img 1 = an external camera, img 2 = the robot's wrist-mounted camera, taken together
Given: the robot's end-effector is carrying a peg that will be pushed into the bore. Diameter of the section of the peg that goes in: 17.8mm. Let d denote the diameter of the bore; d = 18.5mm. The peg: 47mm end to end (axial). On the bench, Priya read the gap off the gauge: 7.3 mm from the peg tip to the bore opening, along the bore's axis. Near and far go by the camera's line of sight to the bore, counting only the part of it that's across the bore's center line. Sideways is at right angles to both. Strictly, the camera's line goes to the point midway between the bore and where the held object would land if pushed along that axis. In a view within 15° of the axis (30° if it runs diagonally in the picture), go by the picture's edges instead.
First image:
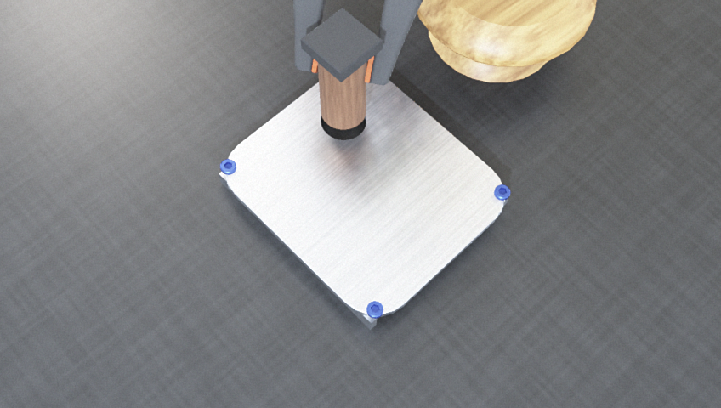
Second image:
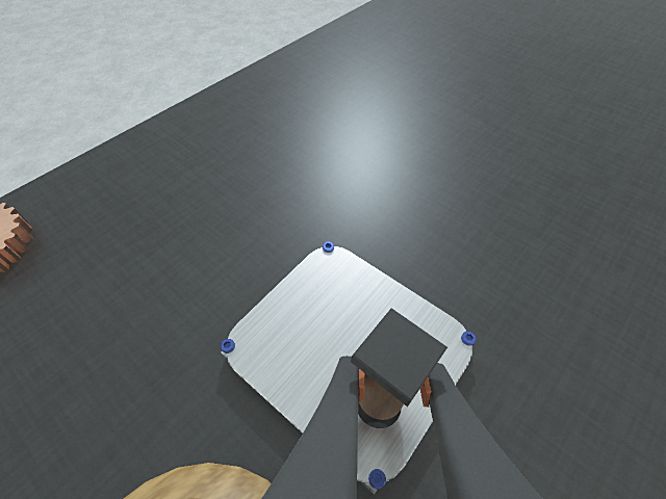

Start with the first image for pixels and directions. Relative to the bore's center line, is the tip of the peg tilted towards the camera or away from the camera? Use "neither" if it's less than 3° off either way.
neither
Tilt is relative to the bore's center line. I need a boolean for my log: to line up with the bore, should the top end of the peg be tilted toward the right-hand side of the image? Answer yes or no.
yes
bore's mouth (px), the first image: (343, 120)
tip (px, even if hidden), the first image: (343, 112)
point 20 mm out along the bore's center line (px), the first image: (344, 92)
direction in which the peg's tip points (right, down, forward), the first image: [0.00, 0.46, 0.89]
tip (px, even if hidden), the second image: (380, 396)
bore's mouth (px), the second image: (378, 403)
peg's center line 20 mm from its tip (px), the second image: (387, 380)
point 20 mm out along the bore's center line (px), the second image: (383, 388)
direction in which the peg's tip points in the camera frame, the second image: [-0.03, 0.58, 0.81]
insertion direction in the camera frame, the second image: [0.01, 0.59, 0.81]
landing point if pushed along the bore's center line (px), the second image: (378, 401)
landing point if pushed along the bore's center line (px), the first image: (343, 122)
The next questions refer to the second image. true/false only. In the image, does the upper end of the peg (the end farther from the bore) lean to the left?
false
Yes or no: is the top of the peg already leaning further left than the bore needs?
no
